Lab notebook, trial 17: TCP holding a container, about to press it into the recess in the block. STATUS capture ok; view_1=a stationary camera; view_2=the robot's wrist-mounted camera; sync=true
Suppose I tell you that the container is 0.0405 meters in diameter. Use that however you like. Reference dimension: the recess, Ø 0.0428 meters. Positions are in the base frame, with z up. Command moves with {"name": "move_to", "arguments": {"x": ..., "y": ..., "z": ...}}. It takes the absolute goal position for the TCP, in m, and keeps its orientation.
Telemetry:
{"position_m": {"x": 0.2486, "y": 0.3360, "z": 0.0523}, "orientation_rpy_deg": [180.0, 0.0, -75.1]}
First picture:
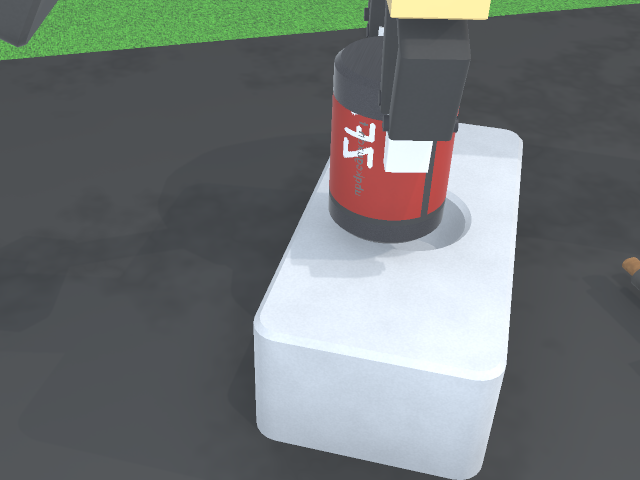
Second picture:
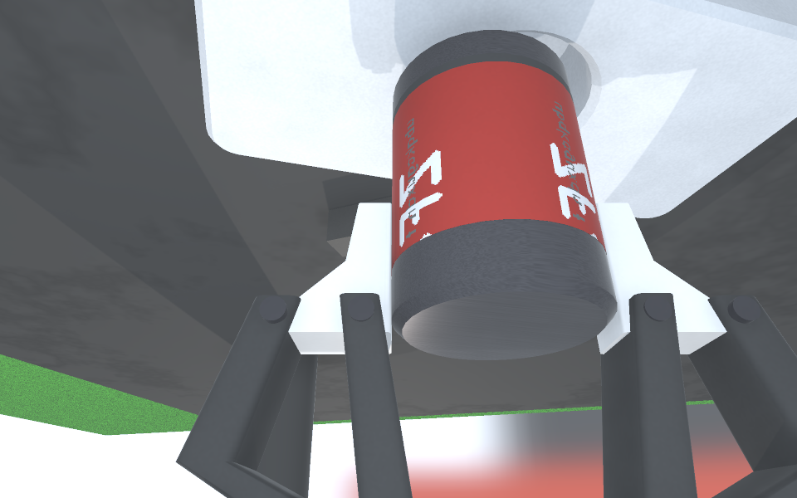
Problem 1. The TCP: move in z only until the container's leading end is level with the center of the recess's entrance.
{"name": "move_to", "arguments": {"x": 0.2486, "y": 0.3360, "z": 0.0462}}
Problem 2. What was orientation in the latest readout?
[180.0, 0.0, -75.1]
